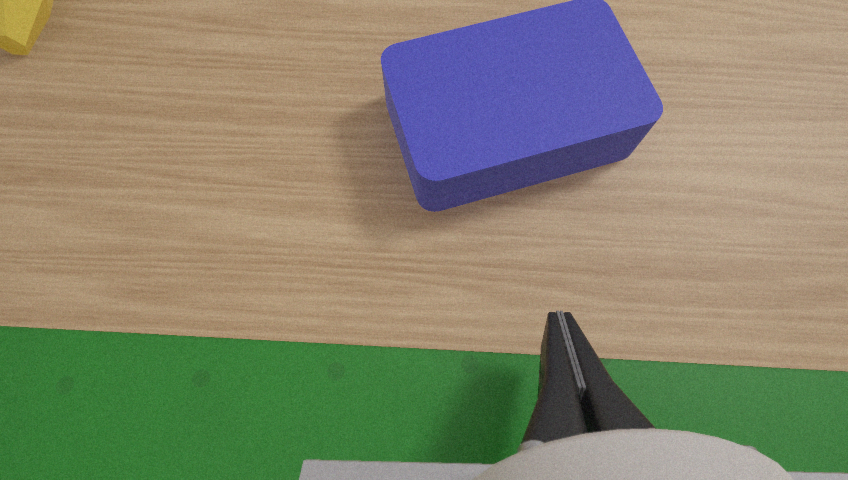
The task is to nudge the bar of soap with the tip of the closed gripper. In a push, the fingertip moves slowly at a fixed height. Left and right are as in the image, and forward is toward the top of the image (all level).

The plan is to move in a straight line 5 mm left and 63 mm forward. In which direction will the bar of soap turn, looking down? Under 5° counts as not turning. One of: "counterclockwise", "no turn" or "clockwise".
no turn

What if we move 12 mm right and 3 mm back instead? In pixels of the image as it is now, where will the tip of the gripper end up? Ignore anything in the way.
(600, 340)

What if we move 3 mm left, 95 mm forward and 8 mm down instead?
(516, 60)

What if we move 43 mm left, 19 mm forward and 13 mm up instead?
(396, 248)
